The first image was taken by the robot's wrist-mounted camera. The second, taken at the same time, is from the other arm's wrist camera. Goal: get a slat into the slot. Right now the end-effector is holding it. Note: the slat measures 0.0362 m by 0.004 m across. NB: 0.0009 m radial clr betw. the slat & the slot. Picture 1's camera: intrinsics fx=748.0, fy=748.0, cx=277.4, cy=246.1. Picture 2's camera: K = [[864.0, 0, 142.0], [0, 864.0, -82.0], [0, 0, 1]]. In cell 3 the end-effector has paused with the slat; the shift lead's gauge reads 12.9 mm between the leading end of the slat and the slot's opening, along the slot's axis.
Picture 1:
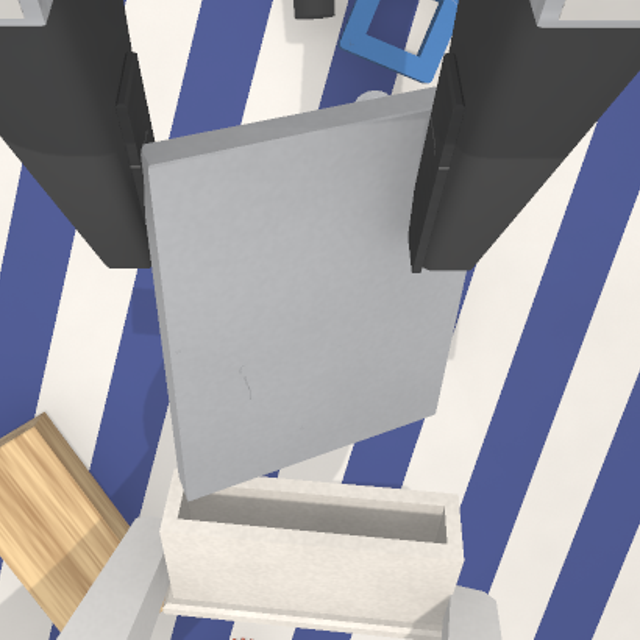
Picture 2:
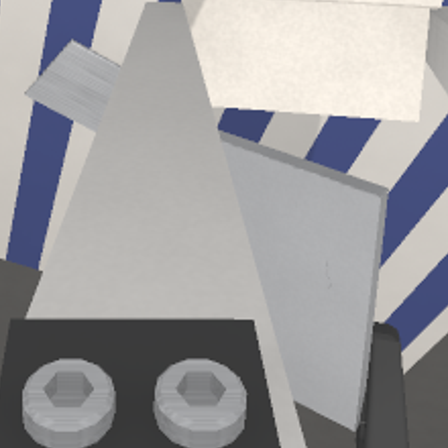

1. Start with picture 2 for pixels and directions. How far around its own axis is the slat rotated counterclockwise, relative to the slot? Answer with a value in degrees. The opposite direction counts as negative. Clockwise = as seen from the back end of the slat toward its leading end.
28
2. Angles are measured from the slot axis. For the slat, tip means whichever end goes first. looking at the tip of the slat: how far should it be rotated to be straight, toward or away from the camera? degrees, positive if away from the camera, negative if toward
+2°
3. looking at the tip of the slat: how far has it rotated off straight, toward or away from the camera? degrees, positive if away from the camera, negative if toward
-2°
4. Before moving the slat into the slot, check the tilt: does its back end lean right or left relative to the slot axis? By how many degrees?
Left, 1 degree
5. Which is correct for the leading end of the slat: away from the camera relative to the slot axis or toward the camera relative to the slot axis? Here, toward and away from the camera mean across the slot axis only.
Away
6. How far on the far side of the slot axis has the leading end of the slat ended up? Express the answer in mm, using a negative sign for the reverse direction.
2.5
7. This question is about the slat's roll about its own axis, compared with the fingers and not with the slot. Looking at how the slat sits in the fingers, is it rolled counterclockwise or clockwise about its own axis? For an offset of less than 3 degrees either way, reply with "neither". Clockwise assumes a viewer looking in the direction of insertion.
Counterclockwise
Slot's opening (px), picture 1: (311, 512)
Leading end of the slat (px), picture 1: (312, 445)
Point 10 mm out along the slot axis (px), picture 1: (313, 473)
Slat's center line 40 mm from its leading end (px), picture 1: (326, 203)
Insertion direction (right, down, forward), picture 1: [0.00, 0.76, 0.65]
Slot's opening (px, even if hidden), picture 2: (294, 101)
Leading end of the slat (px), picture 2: (291, 160)
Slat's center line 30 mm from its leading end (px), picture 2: (280, 297)
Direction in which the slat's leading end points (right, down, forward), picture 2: [0.03, -0.97, -0.24]
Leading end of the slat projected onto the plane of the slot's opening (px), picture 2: (296, 96)
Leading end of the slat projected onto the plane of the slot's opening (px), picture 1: (310, 496)
